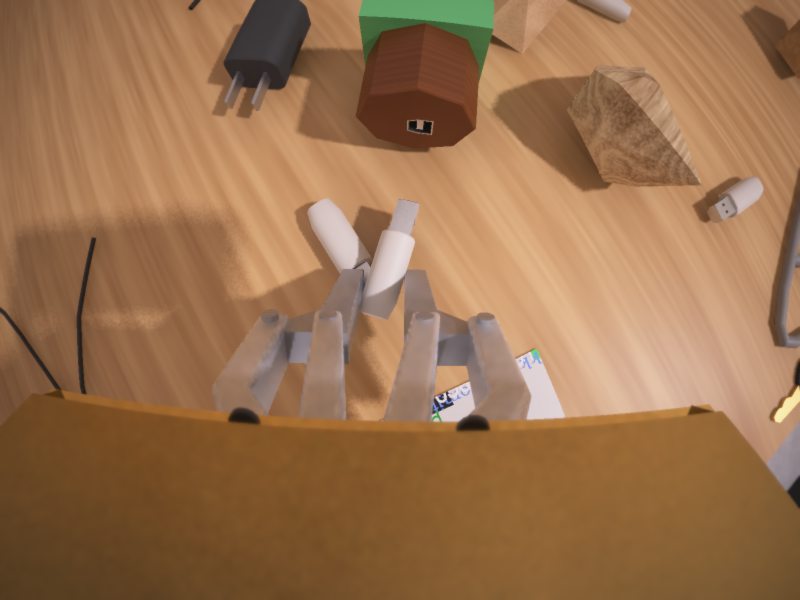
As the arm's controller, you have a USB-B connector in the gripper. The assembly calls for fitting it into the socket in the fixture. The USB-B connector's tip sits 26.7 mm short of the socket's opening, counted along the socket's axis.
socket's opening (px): (419, 126)
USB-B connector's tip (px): (409, 204)
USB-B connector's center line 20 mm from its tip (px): (392, 258)
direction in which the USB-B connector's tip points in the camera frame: [0.28, -0.95, 0.12]
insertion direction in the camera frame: [0.11, -0.99, 0.11]
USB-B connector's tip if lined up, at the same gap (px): (411, 196)
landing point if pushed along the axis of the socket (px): (417, 136)
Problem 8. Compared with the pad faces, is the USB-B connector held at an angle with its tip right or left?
right
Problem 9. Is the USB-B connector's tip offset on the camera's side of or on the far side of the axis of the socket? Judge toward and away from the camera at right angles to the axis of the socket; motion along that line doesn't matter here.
far side
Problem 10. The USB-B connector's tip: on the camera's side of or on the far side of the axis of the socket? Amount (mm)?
7.6 mm to the far side
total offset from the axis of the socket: 7.7 mm
